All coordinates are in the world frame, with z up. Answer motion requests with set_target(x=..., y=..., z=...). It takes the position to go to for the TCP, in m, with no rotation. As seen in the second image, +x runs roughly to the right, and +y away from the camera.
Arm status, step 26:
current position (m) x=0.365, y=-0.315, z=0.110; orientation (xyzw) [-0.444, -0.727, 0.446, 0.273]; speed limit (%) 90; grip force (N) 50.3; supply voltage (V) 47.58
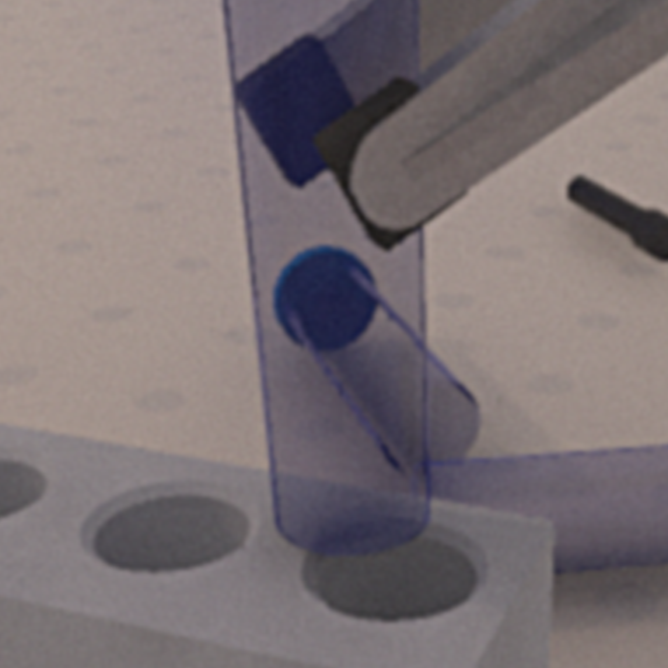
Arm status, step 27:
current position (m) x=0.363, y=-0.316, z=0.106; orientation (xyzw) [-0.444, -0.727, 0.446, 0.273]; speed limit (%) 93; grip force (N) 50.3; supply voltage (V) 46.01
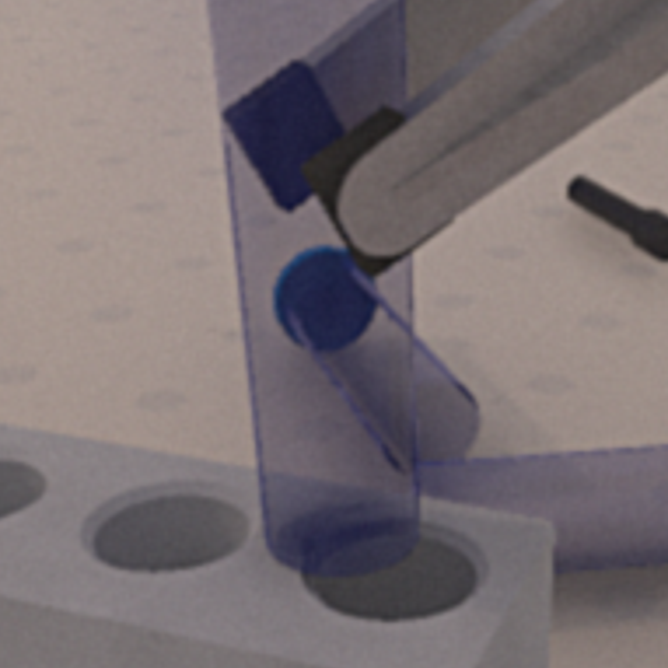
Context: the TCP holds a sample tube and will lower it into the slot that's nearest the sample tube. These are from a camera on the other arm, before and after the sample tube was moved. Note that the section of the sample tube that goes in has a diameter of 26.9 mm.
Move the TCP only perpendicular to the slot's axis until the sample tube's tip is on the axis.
set_target(x=0.372, y=-0.325, z=0.106)

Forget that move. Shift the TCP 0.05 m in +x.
set_target(x=0.413, y=-0.316, z=0.106)
